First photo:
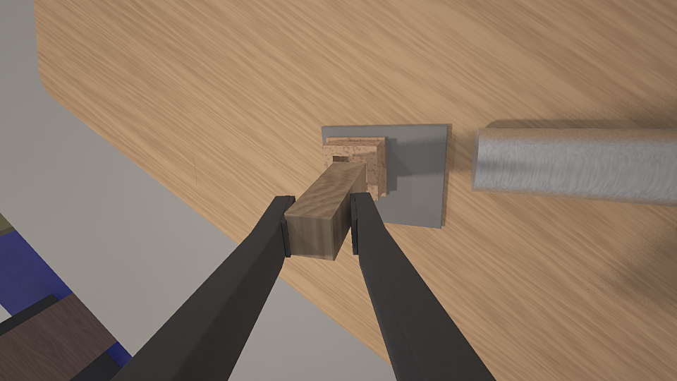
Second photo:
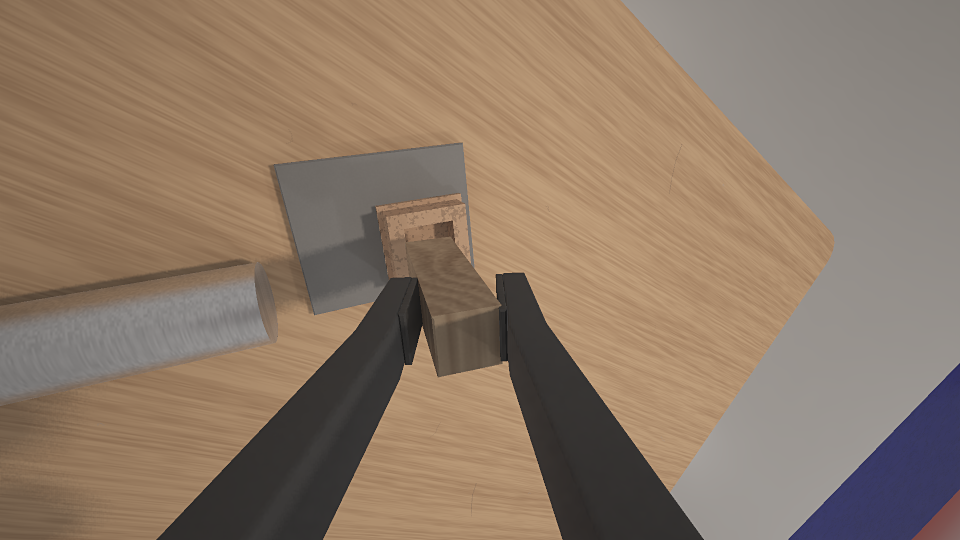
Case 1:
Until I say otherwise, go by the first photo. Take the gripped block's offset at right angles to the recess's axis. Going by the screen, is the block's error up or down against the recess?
The error is up on the screen.
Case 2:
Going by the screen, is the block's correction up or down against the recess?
The correction is down on the screen.
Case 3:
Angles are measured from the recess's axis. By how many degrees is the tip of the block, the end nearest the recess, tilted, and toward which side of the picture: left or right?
5° to the left
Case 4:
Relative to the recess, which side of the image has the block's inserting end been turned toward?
Left
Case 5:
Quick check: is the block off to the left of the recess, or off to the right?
It's off to the right.
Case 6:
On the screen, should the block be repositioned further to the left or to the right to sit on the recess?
It should be repositioned further to the left.
